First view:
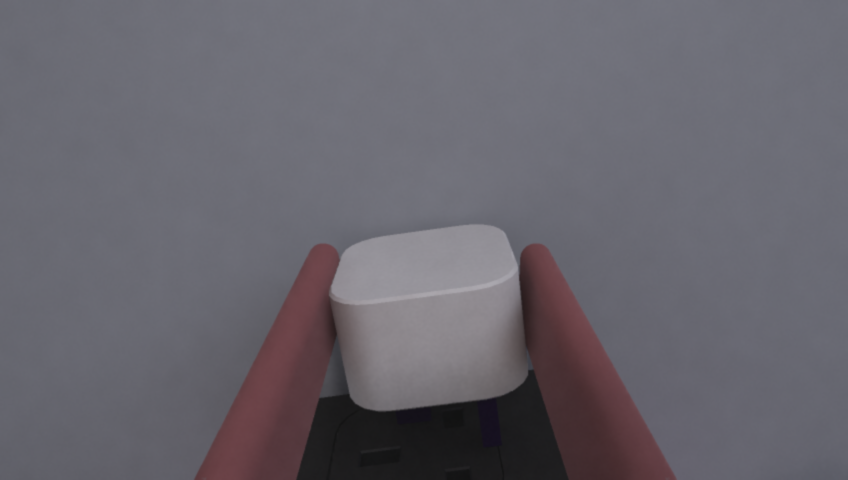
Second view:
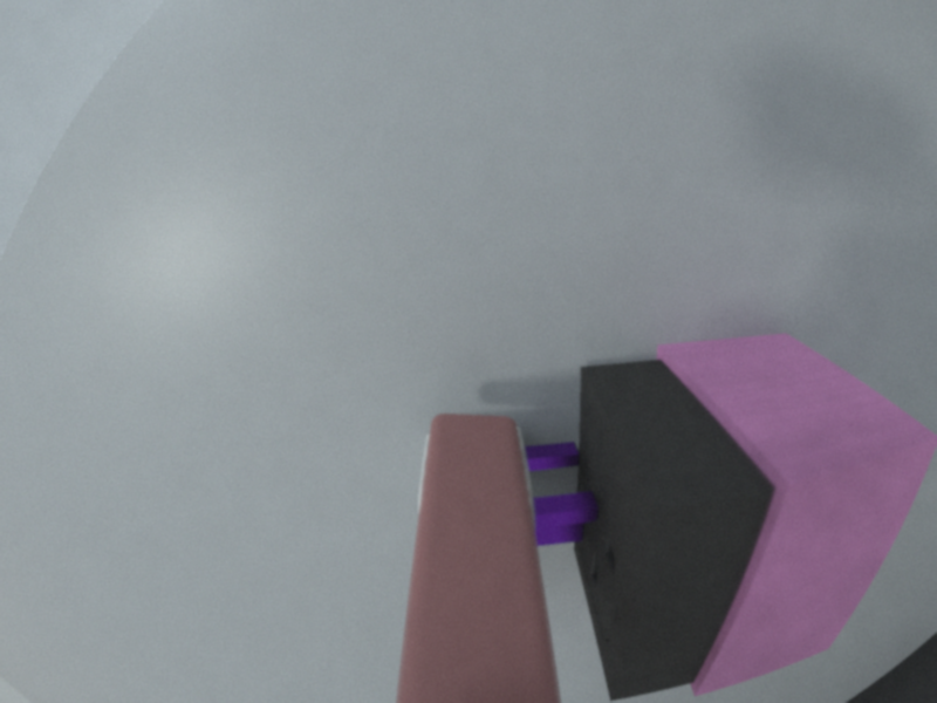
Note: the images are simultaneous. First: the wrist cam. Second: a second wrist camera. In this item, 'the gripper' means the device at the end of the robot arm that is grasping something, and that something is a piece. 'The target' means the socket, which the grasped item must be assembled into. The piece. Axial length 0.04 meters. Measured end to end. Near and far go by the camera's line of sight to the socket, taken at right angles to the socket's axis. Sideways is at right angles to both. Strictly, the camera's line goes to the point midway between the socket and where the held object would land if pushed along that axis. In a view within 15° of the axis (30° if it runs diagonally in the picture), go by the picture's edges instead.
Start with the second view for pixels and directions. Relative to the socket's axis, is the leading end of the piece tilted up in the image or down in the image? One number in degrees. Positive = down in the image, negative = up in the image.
0.0
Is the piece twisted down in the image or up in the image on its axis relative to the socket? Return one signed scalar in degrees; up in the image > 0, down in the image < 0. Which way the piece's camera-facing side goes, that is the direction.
-0.7
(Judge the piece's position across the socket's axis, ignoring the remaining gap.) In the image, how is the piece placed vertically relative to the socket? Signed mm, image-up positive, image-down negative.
+12.6 mm
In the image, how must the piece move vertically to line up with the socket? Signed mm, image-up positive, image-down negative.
-12.6 mm
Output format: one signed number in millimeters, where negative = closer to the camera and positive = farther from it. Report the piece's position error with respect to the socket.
1.1
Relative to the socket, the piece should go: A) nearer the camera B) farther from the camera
A
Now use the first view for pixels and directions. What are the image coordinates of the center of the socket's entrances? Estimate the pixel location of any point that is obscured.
[413, 452]
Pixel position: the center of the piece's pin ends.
[446, 415]
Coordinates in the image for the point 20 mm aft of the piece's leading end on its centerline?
[434, 340]
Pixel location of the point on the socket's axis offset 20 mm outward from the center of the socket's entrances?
[399, 374]
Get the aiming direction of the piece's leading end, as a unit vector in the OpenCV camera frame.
[0.14, 0.94, 0.32]
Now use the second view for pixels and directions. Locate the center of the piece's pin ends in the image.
[584, 505]
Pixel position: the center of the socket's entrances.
[597, 551]
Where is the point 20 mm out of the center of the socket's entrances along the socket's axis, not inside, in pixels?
[520, 560]
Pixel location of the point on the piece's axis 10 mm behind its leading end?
[547, 509]
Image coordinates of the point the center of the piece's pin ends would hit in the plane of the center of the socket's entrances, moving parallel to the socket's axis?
[591, 504]
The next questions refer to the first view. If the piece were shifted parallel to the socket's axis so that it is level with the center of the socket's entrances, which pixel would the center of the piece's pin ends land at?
[447, 421]
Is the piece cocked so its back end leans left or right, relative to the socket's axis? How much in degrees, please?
0.0°
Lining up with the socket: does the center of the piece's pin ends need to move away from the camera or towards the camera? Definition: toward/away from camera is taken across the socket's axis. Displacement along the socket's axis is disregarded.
Towards
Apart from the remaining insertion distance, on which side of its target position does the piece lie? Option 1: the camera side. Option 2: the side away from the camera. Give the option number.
2
